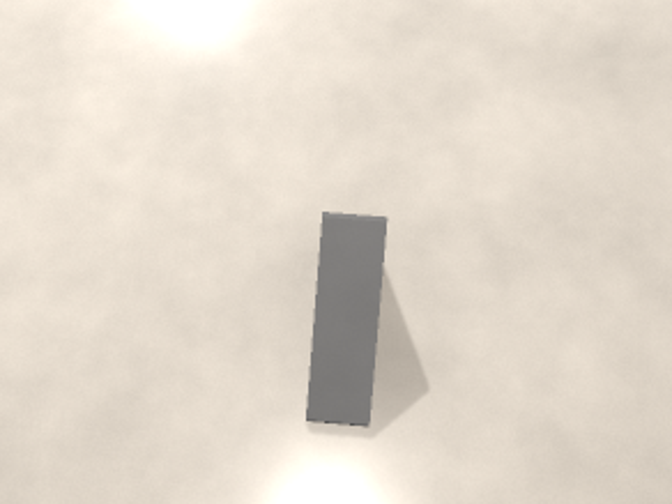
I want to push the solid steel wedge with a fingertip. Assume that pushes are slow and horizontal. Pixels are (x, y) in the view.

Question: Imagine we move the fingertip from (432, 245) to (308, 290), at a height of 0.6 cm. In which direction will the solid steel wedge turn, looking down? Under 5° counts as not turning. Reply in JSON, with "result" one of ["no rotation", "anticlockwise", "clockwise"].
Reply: {"result": "anticlockwise"}
